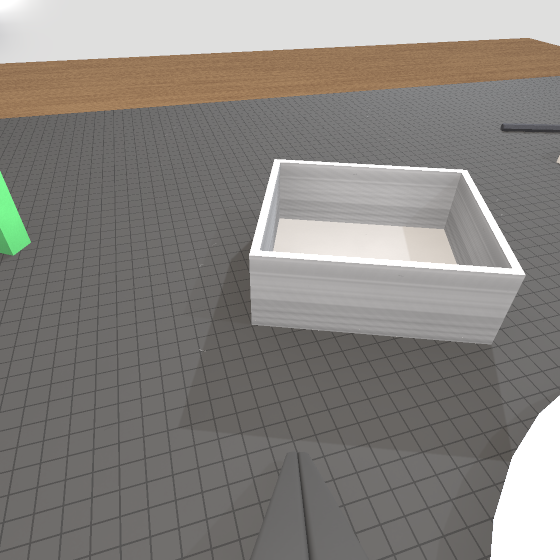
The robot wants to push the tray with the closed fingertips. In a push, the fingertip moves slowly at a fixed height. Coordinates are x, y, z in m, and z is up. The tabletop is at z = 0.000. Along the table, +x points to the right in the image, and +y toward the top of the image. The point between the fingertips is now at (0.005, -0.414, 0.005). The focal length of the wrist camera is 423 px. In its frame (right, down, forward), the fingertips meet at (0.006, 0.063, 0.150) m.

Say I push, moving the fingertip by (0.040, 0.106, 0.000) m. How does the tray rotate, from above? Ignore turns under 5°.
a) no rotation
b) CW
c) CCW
a

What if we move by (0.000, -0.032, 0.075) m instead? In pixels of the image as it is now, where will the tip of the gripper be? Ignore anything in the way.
(320, 417)
